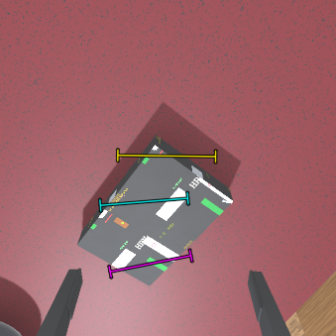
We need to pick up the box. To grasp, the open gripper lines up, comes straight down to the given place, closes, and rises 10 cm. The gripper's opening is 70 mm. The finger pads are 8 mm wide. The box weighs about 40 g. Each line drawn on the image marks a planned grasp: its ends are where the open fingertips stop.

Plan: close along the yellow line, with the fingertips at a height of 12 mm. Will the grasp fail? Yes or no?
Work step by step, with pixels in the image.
Open fingertips: [117, 155] and [215, 156]
Way in: clear.
The fingers overlap it by 9 mm from their tips.
They meet a corner or a slope.
That's too steep for friction to hold.
Answer: Yes
